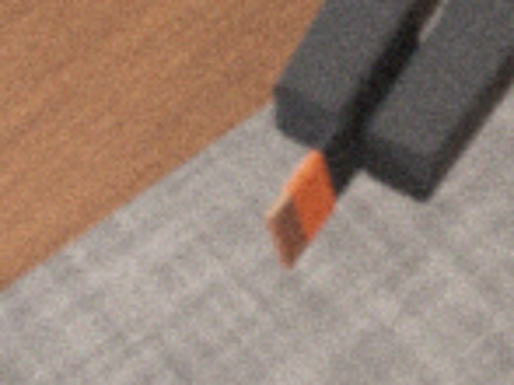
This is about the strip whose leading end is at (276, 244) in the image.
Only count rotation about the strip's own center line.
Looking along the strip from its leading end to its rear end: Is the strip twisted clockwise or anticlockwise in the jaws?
anticlockwise
